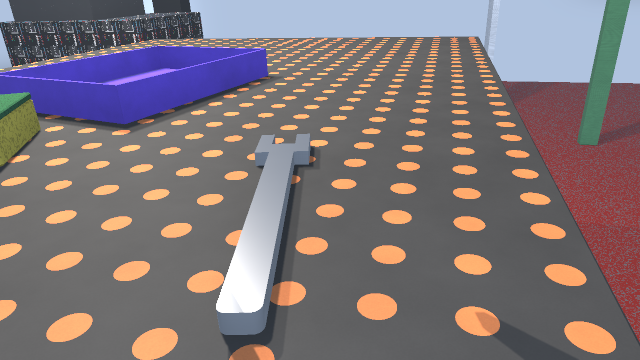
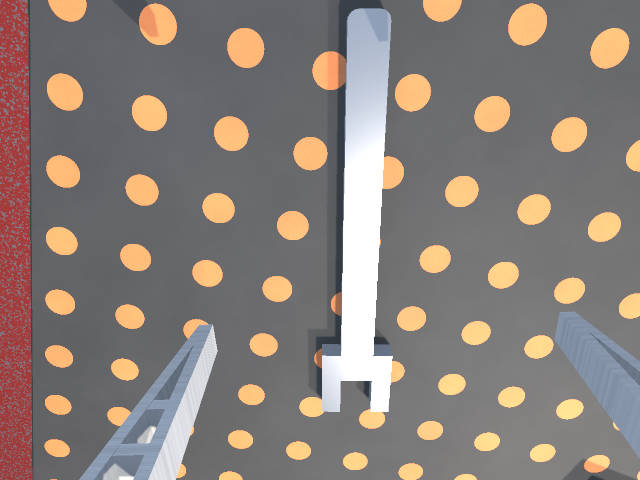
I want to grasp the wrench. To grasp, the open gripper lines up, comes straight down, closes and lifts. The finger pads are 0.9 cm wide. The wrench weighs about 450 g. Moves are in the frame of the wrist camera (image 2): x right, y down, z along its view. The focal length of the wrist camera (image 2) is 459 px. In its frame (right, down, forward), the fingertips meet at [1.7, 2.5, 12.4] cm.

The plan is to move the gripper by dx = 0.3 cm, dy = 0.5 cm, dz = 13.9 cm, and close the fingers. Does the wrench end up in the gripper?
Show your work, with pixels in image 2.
Open fingertips: [275, 294] and [436, 288]
Their height above the table: 0.7 cm
Way in: clear.
The fingers overlap it by 0.4 cm from their tips.
Width at the pads: 1.9 cm
Once gripped, the pads press on it head-on.
Weight: about 450 g
Center of mass: [359, 261], 1.8 cm horizontally from the middle of where it's gripped
The pads can hold that.
Answer: Yes.
